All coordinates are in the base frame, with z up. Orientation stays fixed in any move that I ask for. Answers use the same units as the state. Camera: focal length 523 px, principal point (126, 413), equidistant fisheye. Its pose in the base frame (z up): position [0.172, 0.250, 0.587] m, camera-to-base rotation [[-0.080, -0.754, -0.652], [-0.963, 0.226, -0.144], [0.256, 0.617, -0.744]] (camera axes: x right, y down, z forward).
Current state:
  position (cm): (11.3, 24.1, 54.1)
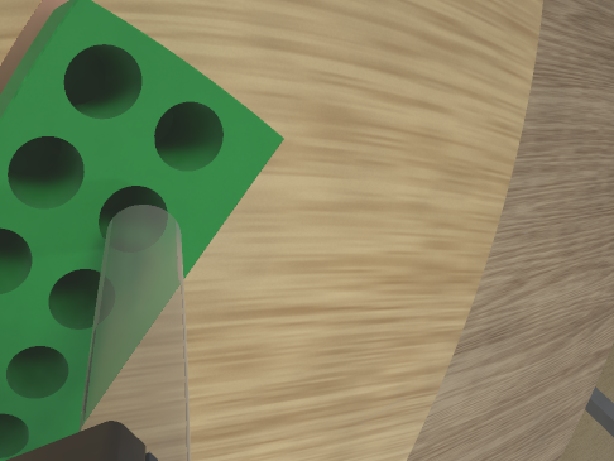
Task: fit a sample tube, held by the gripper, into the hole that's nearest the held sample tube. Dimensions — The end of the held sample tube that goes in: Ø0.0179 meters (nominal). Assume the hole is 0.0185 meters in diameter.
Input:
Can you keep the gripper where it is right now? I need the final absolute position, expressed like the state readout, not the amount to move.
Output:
(11.3, 24.1, 54.1)
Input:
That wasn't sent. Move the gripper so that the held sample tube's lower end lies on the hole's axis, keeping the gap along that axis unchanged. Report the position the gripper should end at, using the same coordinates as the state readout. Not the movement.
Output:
(11.4, 24.1, 54.1)
